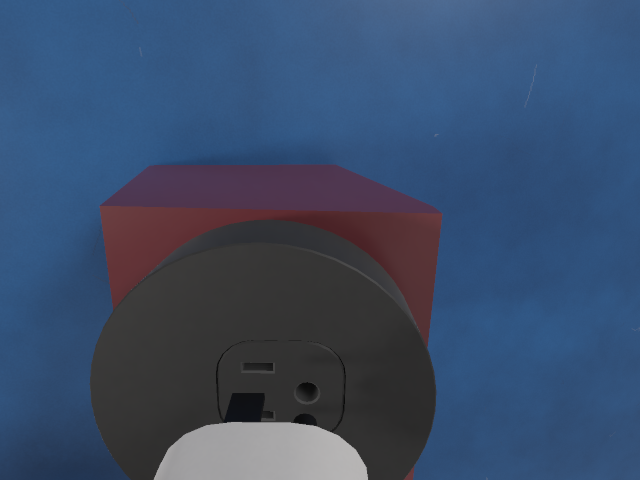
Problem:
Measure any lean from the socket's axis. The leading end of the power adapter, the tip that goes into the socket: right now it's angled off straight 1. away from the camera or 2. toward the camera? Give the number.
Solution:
2
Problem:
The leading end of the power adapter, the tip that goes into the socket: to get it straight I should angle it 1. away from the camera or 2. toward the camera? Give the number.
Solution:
1
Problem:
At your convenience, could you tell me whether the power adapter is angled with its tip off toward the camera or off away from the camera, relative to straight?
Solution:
Toward
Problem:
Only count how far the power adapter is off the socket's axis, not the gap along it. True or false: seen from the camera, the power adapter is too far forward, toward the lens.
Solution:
True
